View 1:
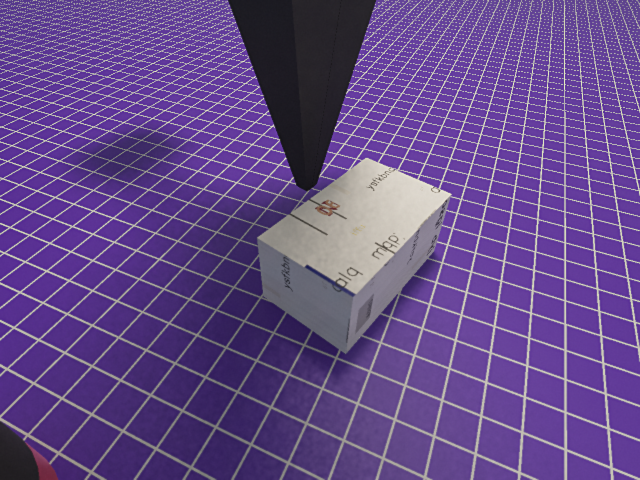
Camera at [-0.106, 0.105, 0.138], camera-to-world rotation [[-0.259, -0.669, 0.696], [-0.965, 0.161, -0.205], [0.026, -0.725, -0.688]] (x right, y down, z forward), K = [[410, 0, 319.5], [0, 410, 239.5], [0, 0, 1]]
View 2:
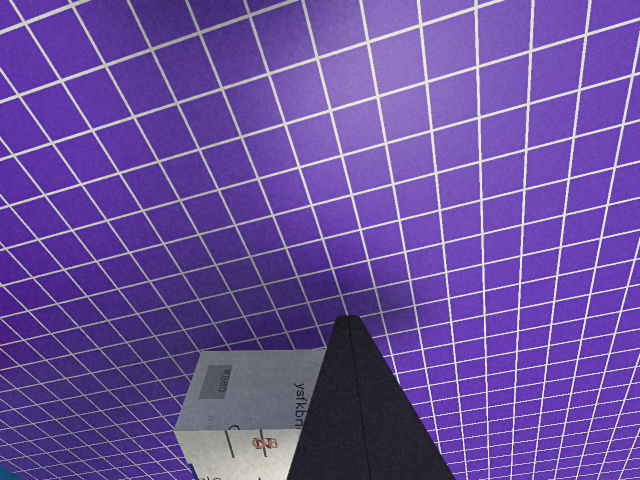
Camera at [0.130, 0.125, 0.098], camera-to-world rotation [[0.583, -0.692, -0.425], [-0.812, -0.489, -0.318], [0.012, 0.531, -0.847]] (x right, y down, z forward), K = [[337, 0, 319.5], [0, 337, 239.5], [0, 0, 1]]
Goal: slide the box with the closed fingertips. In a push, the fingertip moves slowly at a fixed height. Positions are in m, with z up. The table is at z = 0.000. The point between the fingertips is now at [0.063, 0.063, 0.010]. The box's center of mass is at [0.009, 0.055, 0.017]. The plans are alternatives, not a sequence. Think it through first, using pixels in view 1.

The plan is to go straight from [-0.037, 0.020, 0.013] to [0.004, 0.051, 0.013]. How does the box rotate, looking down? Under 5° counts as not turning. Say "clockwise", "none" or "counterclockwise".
Center of mass: [357, 245]
Path: [484, 324] to [369, 260]
The line of the push goes through the center of mass.
That leaves almost no lever to turn it.
Answer: none

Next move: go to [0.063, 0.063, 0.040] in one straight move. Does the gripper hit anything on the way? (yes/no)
Path of the gripper's tip: [306, 186] to [307, 135]
Height above the table: 0.010 m to 0.040 m
Nothing is in the way.
Answer: no
